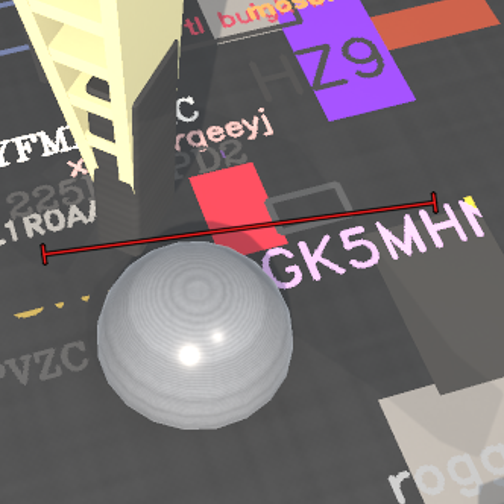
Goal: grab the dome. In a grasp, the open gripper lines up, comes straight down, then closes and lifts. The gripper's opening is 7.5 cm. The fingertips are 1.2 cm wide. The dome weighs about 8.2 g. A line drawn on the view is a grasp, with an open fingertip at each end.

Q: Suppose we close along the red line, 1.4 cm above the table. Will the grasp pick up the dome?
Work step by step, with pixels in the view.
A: Open fingertips: [44, 254] and [434, 202]
Way in: clear.
The fingers overlap it by 0.2 cm from their tips.
They meet a corner or a slope.
That's too steep for friction to hold.
Answer: No.
